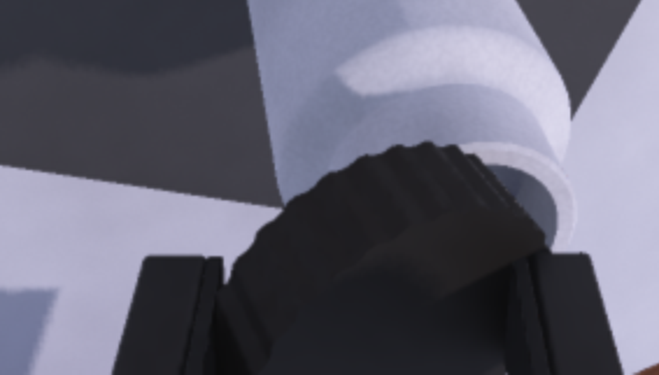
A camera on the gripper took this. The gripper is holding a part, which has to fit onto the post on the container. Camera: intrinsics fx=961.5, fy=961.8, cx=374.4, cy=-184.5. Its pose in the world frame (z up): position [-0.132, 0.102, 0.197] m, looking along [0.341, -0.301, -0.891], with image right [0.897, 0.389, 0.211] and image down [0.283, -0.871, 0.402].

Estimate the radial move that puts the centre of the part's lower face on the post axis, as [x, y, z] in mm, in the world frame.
[17.2, -0.5, 0.0]
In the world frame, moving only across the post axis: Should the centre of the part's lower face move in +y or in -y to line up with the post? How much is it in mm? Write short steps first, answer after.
Move right ≈ 13.5 mm, along [0.80, 0.60, 0.00]
Move away from the camera ≈ 10.6 mm, along [0.60, -0.80, 0.00]
y: 13.5 × 0.6 + 10.6 × -0.8 = -0.4 mm
Final answer: -y, 0.4 mm
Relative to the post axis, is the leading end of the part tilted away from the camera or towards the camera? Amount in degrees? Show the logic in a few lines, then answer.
If it were straight, the part would be seen about 51° from end-on
It's seen about 57° from end-on
Its rear end leans 57 - 51 = 6° away from the camera, so its leading end points towards the camera
Final answer: Towards, 6°
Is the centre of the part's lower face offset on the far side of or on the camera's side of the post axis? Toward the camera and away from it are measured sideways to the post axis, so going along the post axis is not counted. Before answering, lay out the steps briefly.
Leading end at [363, 279], post at [462, 243]
Gap along the axis ≈ 8.9 mm
Pushed straight on, it lands at [350, 223]
Its miss has a component of 55.7 px towards the camera
Scale that way ≈ 5.25 px/mm
Offset = 55.7 / 5.25 = 10.6 mm
Final answer: Camera's side
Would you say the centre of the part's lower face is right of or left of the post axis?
Left
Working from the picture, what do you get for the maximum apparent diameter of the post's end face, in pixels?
238 px
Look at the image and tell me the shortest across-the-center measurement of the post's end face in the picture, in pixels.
164 px
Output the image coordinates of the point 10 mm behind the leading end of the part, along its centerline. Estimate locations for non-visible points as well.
[404, 346]
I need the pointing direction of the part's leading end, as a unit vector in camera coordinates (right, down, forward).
[-0.48, -0.38, 0.79]
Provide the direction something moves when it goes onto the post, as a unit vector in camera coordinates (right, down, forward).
[-0.21, -0.40, 0.89]
